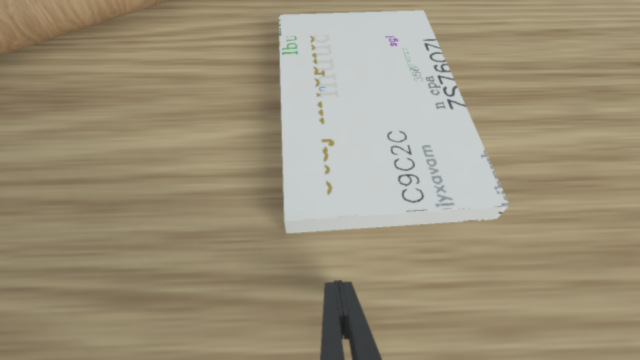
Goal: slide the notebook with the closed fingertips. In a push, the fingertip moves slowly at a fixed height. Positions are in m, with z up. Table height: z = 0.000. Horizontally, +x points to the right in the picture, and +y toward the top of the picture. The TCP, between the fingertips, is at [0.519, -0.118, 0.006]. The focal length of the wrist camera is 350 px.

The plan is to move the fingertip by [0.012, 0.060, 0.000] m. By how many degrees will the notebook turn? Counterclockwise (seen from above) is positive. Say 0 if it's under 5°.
0

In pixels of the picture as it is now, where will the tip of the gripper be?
[359, 159]
